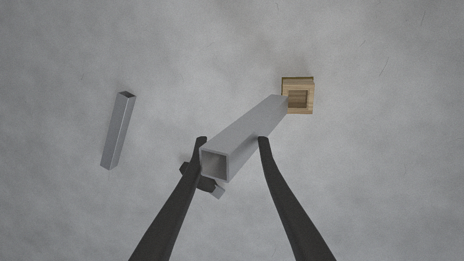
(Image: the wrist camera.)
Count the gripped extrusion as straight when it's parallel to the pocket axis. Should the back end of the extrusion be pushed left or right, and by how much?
Right, 14°

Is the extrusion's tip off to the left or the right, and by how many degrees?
The right, 14°

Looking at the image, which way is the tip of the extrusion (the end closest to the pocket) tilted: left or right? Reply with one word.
right

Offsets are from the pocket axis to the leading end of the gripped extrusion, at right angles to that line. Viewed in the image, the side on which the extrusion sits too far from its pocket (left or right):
Left
